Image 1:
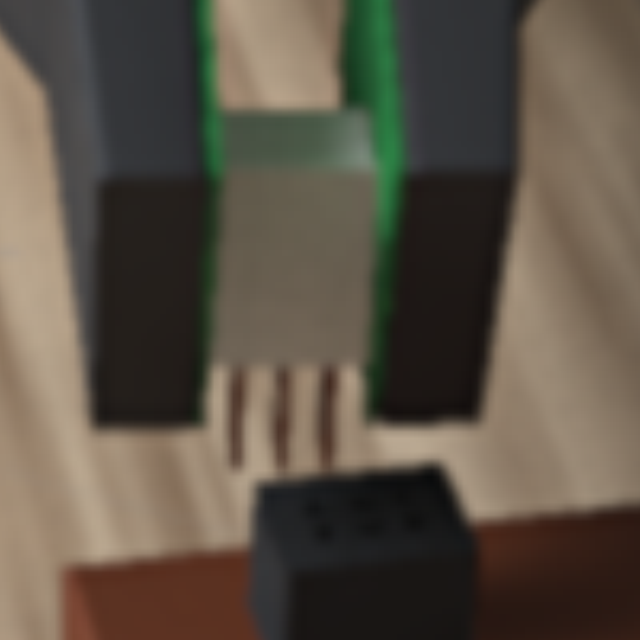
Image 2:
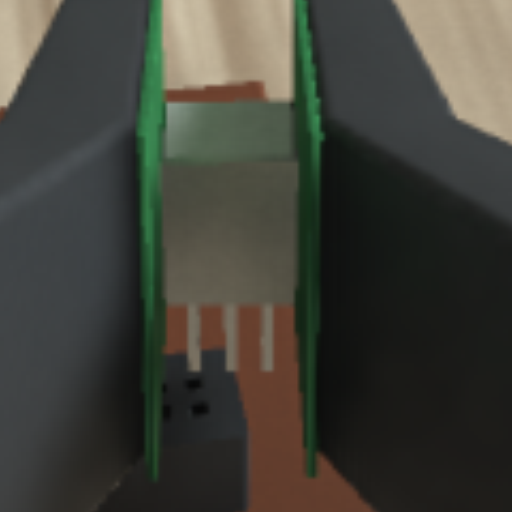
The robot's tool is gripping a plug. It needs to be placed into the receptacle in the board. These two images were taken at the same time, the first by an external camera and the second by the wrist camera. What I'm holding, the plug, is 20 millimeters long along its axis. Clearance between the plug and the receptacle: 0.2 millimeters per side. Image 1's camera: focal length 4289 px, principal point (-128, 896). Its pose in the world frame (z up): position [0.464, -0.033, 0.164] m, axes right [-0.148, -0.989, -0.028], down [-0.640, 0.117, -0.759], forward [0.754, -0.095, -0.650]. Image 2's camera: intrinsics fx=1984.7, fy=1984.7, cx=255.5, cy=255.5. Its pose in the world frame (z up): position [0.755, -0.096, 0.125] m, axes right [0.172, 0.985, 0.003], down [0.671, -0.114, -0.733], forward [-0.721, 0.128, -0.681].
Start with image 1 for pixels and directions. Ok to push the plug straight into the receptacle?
Not yet. Twist the plug 9 degrees counterclockwise, as seen from its tail end. Move the plug 5 mm right and 1 mm away from the camera. Then guide it straight in.
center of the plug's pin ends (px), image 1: (279, 452)
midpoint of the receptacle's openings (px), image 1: (365, 514)
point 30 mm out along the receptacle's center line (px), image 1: (392, 47)
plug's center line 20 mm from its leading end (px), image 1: (292, 142)
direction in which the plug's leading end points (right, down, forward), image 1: [0.03, 0.76, 0.65]
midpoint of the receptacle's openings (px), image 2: (160, 399)
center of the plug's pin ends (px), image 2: (230, 353)
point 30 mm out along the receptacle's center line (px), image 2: (146, 66)
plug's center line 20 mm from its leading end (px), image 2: (228, 133)
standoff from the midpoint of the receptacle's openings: 4 mm
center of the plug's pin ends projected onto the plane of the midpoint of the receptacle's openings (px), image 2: (231, 397)
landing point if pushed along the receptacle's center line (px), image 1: (276, 518)
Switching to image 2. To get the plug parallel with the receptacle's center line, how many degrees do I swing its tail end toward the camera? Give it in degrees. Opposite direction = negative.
0
